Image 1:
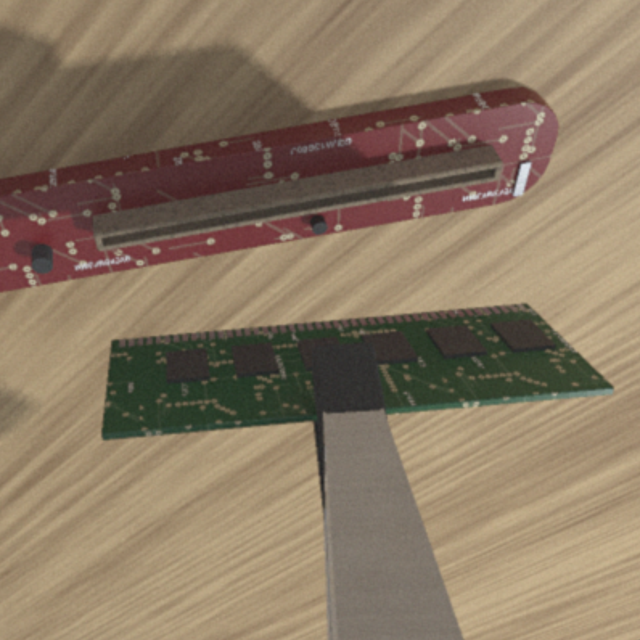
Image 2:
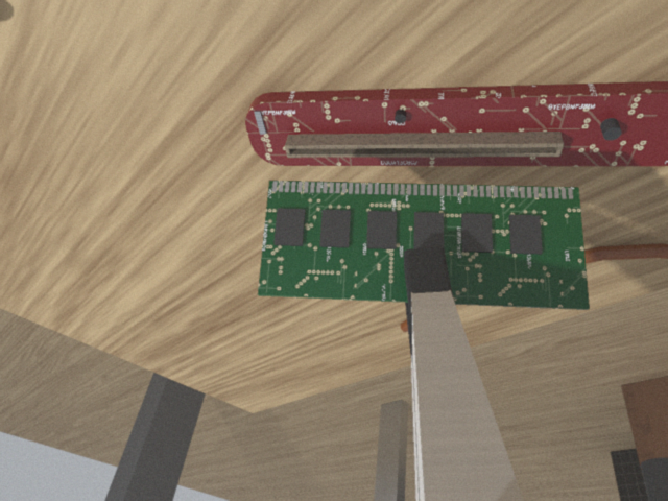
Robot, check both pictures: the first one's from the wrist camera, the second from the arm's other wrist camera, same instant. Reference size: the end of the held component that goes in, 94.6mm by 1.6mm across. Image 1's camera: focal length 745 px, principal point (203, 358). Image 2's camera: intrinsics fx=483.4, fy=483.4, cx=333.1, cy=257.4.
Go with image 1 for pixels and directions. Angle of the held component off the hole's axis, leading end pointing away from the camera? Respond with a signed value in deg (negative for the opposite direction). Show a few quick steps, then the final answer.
If it were straight, the held component would be seen about 51° from end-on
It's seen about 29° from end-on
Its rear end leans 51 - 29 = 22° toward the camera, so its leading end points away from the camera
Answer: 22
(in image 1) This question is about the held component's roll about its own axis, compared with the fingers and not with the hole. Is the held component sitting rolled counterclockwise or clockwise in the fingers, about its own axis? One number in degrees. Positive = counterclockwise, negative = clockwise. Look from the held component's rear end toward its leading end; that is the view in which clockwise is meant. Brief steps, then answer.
Across its leading end, its midline runs from (122, 341) to (515, 306)
Square in the fingers, that would run from (124, 354) to (517, 292)
So it's rolled about 4° clockwise
Answer: -4
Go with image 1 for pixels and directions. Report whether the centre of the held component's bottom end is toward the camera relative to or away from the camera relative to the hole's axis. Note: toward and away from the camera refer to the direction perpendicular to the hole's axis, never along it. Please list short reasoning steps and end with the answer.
Image 1: leading end at (319, 324), hole at (298, 208)
Image 2: leading end at (419, 184), hole at (417, 151)
Let g be the gap along the axis, d the offset away from image 1's camera, and s the offset to the right in image 1
s ≈ -3.4 mm
In image 1 it looks 26.2 mm out along the axis: 0.67 g + 0.75 d + 0.01 s = 26.2
In image 2 it looks 9.9 mm out along the axis: 0.64 g - 0.75 d + 0.17 s = 9.9
Solving: g = 28.0 mm, d = 9.9 mm
Answer: away
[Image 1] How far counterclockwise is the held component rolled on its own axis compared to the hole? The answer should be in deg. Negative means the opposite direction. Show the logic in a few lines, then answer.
Across its leading end, its midline runs from (122, 341) to (515, 306)
Matched to the hole, that would run from (125, 355) to (517, 292)
So it's rolled about 5° clockwise
Answer: -5
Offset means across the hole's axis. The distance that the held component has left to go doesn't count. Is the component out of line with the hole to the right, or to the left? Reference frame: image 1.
left
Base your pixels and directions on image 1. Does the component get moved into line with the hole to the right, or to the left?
right
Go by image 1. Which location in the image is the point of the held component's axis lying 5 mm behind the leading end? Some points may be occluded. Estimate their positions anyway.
(324, 334)
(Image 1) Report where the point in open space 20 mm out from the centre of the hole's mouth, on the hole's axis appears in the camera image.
(317, 265)
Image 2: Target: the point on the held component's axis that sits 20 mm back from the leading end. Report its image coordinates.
(419, 245)
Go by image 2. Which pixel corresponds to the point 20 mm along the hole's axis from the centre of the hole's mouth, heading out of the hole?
(415, 190)
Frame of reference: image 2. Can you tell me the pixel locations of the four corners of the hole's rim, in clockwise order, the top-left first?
(292, 149), (554, 147), (552, 154), (293, 155)
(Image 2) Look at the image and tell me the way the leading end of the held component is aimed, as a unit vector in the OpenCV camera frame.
[0.06, -0.96, 0.28]
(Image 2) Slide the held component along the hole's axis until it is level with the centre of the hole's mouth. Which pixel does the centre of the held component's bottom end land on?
(421, 127)
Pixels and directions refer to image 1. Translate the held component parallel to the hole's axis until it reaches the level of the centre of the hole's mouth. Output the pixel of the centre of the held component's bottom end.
(294, 241)
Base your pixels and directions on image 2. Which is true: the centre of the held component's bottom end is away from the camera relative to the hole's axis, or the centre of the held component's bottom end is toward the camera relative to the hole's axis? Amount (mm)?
toward, 10.4 mm
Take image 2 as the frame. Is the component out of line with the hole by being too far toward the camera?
Yes
